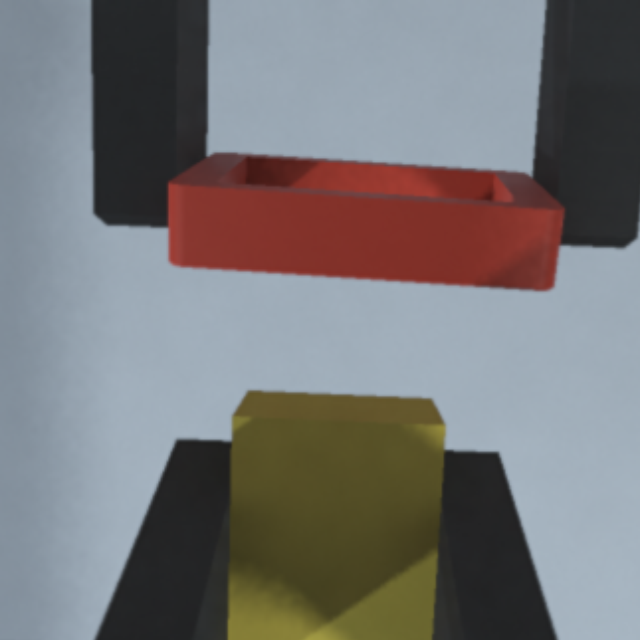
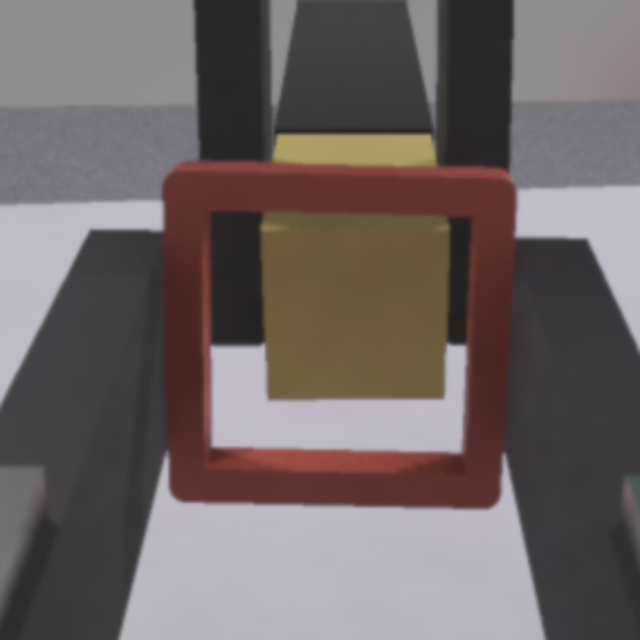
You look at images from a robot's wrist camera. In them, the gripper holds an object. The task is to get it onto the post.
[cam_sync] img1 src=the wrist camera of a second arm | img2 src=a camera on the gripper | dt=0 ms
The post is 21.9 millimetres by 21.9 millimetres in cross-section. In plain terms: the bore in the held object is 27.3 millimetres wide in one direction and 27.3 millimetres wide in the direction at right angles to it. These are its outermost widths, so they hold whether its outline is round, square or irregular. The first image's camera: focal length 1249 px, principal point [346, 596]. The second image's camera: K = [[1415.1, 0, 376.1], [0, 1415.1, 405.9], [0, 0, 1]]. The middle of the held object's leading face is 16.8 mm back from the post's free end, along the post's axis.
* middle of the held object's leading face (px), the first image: [364, 249]
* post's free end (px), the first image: [339, 406]
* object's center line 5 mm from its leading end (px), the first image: [367, 199]
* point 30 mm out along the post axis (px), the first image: [351, 116]
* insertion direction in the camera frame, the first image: [-0.04, 0.96, 0.28]
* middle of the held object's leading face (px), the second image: [339, 328]
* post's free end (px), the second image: [355, 317]
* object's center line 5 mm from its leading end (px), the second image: [338, 341]
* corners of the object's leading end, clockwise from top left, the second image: [171, 159], [512, 168], [495, 486], [177, 478]
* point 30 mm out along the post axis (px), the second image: [357, 430]
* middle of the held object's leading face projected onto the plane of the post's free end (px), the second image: [339, 273]
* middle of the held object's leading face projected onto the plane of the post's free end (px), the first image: [356, 414]

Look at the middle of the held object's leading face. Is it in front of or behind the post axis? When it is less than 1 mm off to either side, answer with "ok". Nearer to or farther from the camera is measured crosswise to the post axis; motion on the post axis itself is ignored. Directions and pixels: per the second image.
in front

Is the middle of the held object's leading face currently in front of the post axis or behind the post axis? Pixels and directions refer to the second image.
in front

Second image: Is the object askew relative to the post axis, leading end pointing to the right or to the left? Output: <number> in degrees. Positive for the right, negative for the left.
1

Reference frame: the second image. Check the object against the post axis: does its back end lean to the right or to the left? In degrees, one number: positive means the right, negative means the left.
-1

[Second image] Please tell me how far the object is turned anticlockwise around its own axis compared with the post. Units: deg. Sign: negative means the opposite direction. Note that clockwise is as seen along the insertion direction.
-1

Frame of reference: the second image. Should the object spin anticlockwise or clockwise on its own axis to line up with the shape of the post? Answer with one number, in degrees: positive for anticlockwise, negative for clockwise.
1

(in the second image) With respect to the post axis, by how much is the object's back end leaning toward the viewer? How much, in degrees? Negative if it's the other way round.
8

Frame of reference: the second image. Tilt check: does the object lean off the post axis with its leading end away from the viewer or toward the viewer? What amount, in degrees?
8° away

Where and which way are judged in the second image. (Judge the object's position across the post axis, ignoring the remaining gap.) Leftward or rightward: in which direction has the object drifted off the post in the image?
Leftward

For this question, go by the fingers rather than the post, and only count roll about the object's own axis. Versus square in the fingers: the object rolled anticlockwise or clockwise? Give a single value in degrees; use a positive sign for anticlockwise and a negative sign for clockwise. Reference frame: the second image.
0
